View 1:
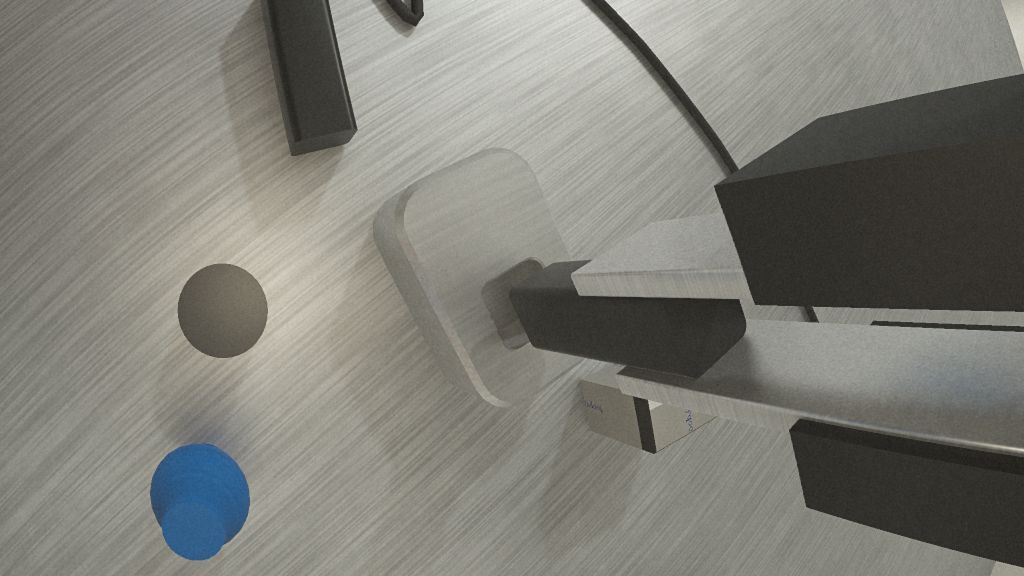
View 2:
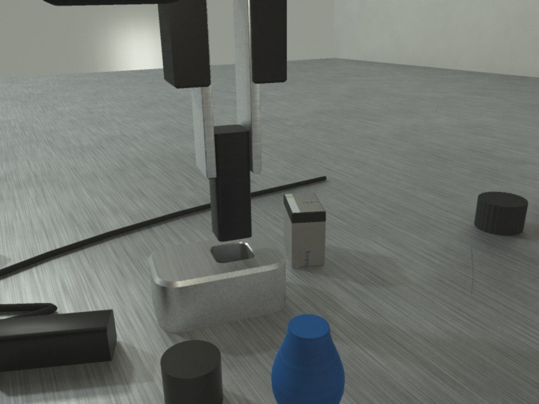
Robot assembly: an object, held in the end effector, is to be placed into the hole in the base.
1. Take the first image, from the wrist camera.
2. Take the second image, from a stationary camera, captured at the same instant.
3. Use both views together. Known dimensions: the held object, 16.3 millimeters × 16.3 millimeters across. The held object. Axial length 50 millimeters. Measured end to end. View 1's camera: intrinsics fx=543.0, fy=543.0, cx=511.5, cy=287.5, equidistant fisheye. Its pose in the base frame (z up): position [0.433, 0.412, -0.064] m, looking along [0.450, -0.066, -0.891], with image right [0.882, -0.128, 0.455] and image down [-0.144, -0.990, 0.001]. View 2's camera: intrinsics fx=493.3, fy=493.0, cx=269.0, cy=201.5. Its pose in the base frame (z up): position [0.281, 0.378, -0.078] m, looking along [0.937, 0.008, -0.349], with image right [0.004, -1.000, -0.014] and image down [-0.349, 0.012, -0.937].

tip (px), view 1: (547, 305)
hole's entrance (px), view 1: (524, 304)
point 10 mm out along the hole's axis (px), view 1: (544, 305)
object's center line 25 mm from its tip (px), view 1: (612, 308)
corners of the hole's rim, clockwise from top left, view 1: (478, 289), (537, 254), (566, 317), (511, 355)
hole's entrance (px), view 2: (232, 252)
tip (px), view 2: (231, 233)
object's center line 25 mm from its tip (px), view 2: (229, 183)
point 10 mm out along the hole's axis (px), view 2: (231, 233)
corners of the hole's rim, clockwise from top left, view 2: (208, 247), (244, 241), (256, 256), (218, 263)
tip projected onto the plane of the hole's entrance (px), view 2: (232, 251)
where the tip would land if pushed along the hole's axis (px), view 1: (528, 304)
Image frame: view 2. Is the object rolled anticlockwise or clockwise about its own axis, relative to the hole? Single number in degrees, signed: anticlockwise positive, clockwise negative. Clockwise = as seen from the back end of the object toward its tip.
0
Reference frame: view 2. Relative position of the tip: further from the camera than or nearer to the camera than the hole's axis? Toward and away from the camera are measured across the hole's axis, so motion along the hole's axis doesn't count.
further
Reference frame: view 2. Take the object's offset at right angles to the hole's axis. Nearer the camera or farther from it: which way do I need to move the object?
Nearer the camera.
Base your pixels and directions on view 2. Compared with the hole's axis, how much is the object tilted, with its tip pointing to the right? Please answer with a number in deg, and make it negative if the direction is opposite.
0
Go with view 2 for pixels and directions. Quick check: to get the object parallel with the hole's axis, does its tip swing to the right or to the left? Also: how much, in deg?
0°
